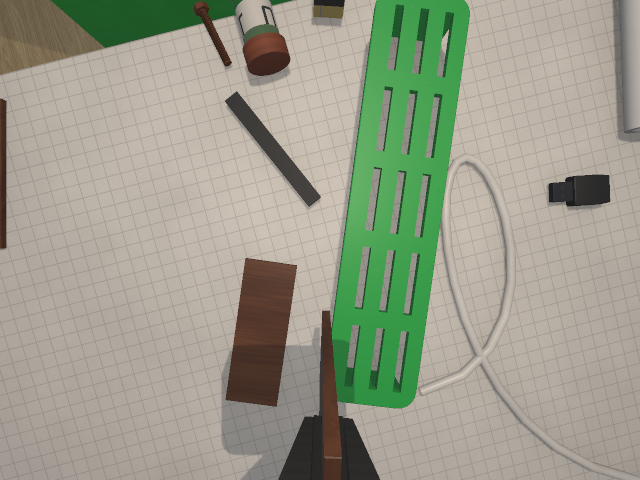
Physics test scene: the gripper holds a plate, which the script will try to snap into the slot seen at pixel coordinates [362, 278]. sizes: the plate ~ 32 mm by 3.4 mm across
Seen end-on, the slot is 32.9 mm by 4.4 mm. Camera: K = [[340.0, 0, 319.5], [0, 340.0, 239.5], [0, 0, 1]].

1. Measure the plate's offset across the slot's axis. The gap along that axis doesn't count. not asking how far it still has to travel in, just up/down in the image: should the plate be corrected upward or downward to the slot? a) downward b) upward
b

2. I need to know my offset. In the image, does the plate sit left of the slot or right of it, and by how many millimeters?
Left of it, 20.9 mm

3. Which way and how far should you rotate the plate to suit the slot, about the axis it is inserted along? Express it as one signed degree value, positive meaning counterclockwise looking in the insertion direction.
-5°

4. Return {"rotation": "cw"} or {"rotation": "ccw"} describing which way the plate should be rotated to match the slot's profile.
{"rotation": "cw"}

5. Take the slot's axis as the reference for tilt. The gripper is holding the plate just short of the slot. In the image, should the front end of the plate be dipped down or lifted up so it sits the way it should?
down

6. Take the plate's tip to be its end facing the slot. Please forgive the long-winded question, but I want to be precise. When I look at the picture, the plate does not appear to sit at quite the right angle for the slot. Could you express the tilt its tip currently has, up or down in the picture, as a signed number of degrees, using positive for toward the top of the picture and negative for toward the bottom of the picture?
+4°
